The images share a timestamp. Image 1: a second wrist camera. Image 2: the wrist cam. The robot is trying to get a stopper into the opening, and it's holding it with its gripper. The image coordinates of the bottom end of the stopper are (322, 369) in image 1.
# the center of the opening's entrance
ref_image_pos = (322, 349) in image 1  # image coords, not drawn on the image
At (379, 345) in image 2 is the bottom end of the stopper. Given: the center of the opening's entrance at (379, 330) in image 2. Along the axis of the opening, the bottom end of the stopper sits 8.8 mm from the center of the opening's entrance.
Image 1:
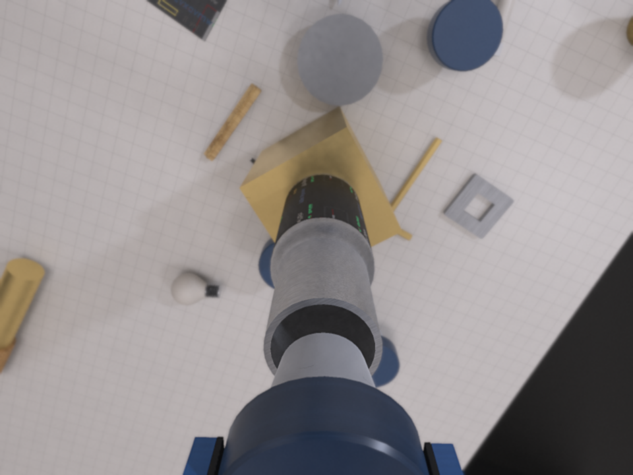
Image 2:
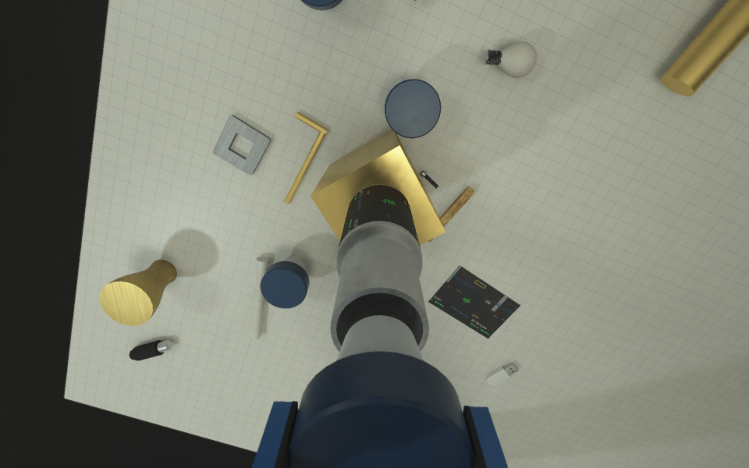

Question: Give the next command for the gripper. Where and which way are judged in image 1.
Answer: It's lined up and straight, so slide it straight in.

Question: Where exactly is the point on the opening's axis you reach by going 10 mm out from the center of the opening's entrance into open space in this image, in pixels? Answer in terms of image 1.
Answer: (322, 371)

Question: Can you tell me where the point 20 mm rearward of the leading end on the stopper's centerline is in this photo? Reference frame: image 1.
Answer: (323, 421)

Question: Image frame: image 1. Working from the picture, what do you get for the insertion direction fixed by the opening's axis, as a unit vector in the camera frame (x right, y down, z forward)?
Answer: [0.01, -0.38, 0.93]

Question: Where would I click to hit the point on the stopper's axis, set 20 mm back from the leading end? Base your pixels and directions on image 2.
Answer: (379, 388)

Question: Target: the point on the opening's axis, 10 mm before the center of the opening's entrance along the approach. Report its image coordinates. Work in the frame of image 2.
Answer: (379, 348)

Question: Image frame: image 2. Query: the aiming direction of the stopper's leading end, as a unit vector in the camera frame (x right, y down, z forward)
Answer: [0.01, -0.38, 0.93]

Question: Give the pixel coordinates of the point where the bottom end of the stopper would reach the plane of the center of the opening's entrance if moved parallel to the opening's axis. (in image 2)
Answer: (379, 330)

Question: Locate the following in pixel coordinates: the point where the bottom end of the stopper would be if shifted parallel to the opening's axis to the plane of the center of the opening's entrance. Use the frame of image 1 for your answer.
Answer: (322, 350)
